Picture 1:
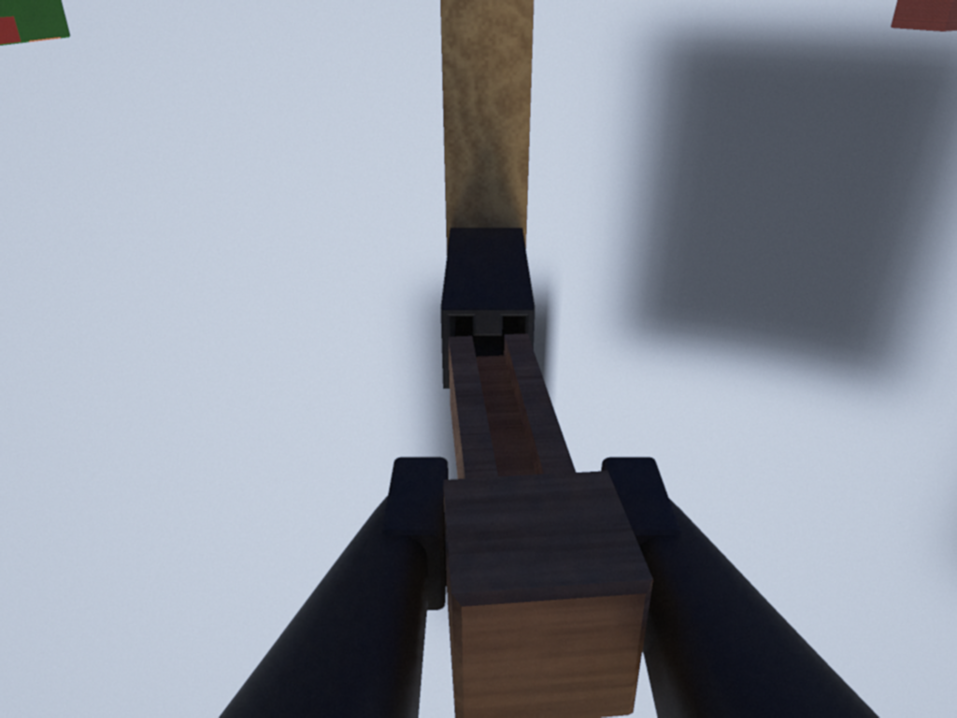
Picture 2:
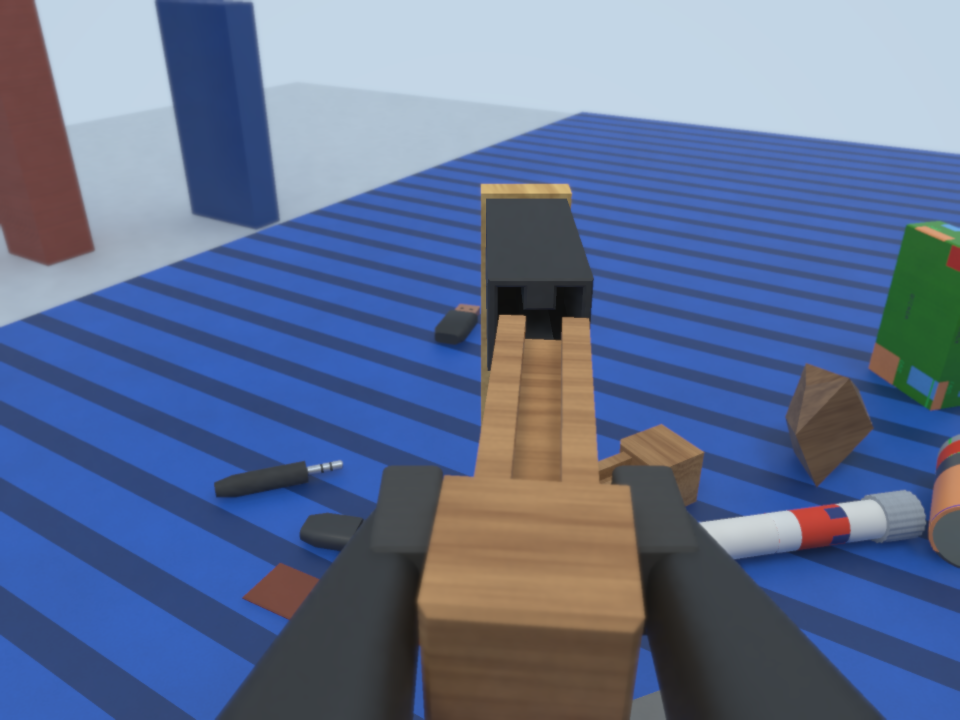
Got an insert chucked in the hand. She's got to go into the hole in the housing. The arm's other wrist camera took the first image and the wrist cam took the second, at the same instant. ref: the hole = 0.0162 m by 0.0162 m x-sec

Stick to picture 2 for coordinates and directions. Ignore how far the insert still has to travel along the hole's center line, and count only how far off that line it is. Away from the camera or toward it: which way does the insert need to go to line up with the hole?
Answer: toward
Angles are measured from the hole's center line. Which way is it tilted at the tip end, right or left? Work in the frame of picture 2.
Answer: right
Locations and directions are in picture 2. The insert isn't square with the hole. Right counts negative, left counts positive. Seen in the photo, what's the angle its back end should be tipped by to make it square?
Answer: -5°
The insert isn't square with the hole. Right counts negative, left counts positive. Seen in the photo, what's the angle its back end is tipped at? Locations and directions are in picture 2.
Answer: 5°
